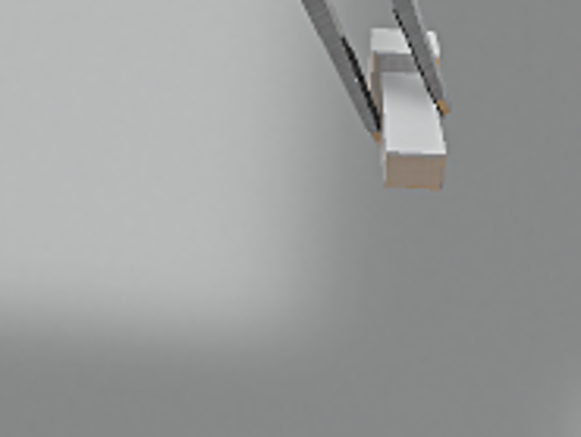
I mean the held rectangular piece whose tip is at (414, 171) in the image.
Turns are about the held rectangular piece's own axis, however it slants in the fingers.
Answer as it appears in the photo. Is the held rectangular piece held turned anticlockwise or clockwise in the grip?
Clockwise

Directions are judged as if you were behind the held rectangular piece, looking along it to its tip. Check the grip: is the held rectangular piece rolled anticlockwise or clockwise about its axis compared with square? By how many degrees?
Anticlockwise, 31.2°
